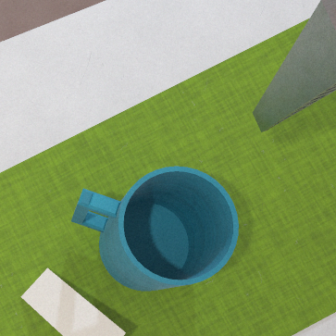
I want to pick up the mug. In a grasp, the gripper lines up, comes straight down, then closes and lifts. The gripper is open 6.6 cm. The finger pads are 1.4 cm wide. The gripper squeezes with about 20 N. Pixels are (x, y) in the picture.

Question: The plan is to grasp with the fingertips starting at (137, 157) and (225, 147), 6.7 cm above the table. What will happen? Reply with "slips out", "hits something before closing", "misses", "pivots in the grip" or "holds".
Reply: misses
